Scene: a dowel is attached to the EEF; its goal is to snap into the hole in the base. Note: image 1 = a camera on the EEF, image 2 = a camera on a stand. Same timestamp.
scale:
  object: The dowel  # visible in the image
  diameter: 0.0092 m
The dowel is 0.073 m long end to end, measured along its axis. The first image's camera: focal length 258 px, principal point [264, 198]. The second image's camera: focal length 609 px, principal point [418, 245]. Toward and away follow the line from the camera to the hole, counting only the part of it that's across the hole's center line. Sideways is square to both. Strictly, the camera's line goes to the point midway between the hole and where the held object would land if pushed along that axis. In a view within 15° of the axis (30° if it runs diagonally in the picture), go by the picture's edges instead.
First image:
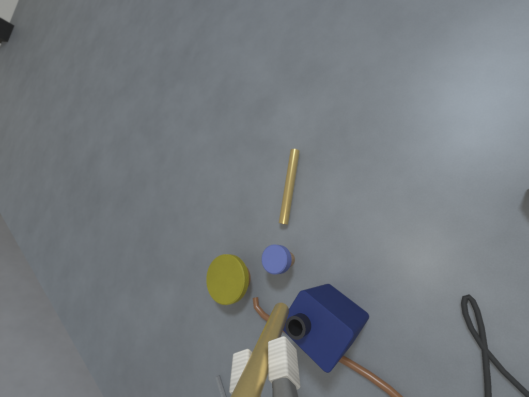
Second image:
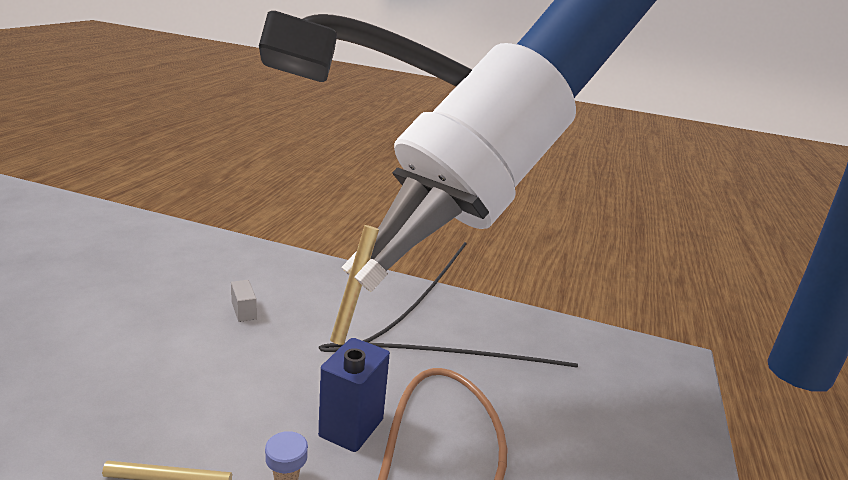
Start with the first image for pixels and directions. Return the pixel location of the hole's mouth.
[295, 327]
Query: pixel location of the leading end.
[281, 310]
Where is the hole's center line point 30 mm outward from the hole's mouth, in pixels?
[271, 340]
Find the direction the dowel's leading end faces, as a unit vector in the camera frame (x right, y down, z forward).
[0.25, -0.03, 0.97]
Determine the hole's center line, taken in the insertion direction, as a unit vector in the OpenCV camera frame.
[0.50, 0.20, 0.84]
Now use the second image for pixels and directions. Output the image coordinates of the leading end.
[337, 341]
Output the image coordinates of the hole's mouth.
[354, 354]
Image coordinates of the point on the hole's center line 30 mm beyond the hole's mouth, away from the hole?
[357, 314]
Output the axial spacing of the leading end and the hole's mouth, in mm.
12.6
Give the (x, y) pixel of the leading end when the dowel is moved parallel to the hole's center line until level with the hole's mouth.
[336, 358]
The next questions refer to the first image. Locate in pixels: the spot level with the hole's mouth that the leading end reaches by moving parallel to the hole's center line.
[290, 306]
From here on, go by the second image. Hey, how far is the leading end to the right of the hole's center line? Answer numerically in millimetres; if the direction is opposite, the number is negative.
-11.3
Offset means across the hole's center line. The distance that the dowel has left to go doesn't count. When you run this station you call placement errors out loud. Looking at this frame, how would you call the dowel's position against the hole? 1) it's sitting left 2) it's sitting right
1
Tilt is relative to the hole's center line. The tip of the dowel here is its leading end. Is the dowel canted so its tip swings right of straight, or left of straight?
Left
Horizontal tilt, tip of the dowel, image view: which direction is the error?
Left
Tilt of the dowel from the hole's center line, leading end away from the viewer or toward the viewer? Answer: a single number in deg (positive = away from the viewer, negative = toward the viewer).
-17
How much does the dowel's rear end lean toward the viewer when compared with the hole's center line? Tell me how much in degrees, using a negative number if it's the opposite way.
-17
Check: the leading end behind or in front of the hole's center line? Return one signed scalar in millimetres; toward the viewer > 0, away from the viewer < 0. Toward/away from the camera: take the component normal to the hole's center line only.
4.1
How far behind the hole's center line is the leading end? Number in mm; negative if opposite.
-4.1
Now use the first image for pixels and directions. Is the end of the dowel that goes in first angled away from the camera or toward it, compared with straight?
away
